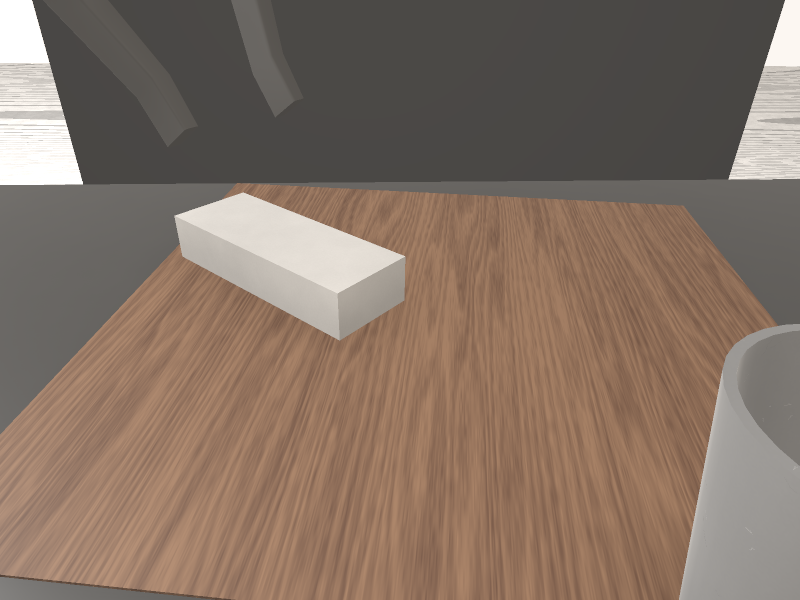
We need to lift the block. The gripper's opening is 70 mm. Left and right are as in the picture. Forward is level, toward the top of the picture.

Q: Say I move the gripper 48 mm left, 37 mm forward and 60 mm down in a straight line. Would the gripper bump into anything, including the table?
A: No.
